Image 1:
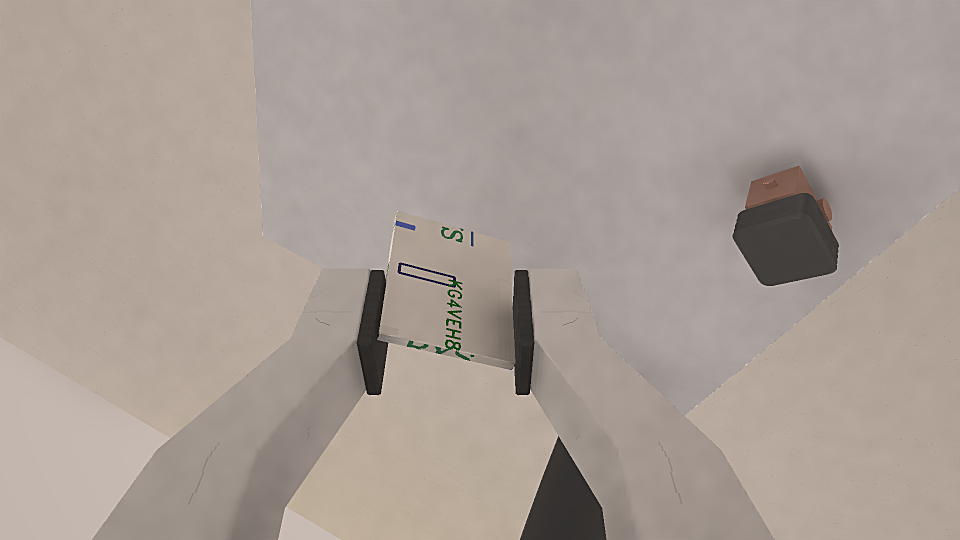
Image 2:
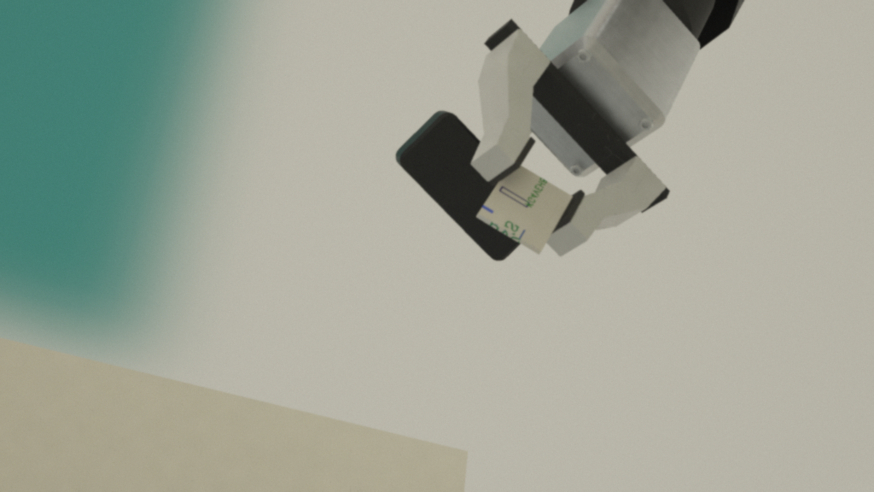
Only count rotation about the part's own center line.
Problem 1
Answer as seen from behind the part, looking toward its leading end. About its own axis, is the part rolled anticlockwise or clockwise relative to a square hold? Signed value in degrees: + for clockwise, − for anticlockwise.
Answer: 20

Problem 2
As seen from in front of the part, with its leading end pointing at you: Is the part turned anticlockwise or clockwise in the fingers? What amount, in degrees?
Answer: anticlockwise, 20 degrees

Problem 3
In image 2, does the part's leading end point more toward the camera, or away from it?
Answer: toward
